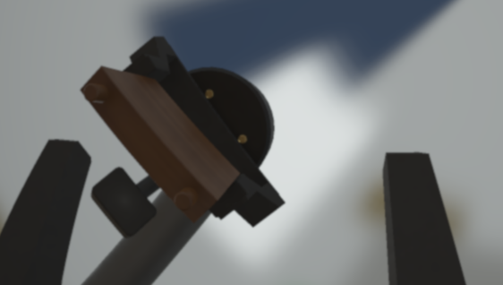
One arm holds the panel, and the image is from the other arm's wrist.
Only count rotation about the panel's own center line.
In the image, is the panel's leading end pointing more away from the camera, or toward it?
Toward
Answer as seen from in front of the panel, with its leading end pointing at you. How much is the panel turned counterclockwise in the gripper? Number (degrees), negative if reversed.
+7
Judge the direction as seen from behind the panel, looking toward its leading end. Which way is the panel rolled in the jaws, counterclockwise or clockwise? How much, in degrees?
Clockwise, 7°
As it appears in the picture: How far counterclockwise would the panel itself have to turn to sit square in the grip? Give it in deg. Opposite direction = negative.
-7
